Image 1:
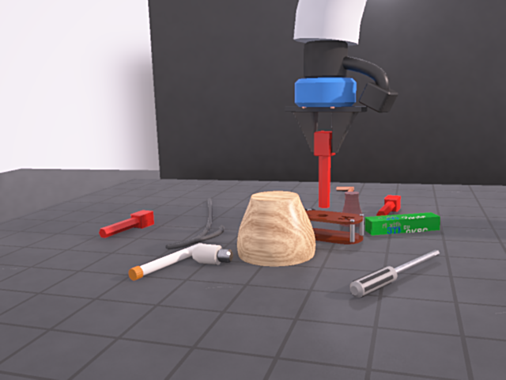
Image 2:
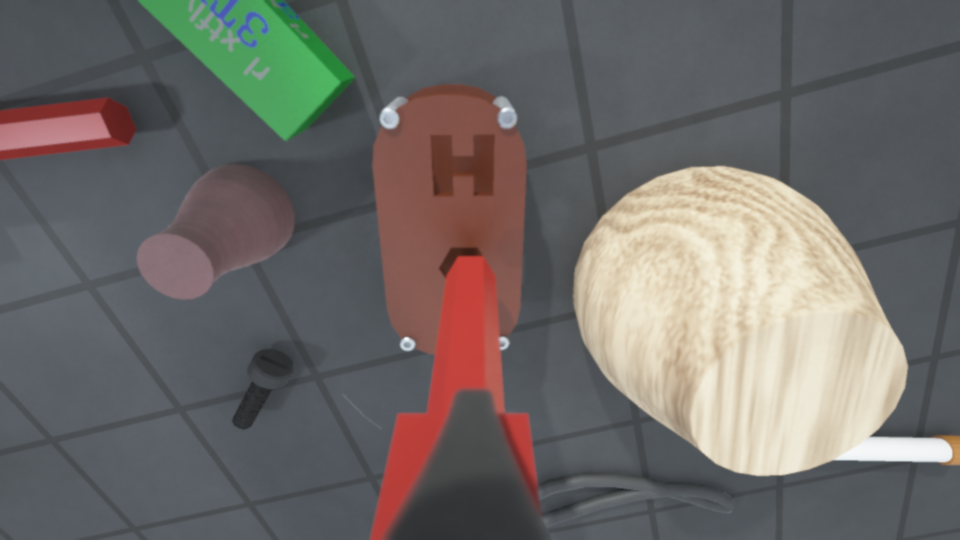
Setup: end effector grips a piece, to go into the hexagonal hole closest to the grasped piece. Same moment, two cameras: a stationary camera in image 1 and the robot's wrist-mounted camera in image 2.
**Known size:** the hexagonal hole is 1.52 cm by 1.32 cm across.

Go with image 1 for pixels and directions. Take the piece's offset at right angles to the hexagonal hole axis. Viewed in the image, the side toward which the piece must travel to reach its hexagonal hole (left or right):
Left
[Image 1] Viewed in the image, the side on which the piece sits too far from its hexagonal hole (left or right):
Right
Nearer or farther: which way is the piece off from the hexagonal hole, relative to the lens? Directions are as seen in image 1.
Nearer
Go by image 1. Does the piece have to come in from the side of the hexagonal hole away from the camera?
No
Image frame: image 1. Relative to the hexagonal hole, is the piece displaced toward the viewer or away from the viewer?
Toward the viewer
